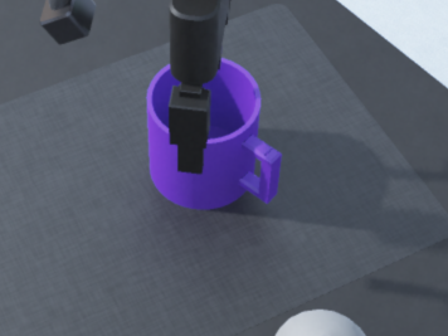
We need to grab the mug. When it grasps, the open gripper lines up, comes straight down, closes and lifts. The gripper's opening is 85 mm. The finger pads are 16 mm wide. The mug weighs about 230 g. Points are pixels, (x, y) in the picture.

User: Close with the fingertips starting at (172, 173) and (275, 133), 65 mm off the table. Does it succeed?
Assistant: Yes.
